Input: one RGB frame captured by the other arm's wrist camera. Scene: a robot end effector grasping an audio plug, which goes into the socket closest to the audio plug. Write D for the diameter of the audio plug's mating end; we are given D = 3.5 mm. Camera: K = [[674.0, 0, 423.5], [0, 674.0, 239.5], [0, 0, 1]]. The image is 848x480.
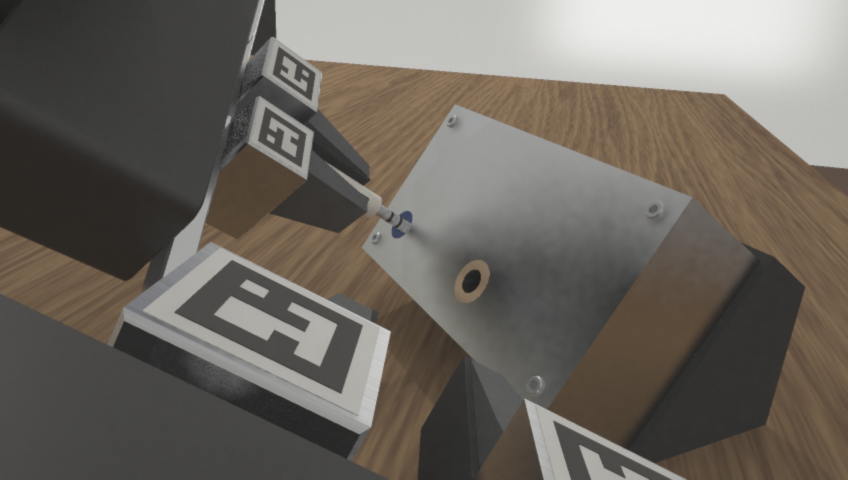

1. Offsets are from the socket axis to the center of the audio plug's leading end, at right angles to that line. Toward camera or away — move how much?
5.0 mm away from the camera.
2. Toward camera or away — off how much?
5.0 mm toward the camera.
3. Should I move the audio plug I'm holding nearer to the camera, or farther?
I should move it farther.
